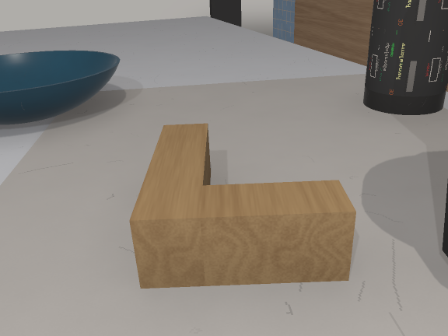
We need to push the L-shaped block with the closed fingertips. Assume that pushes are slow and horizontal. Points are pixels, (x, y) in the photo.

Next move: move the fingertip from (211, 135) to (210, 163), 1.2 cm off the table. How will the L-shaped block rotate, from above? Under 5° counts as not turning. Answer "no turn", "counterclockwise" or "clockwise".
no turn
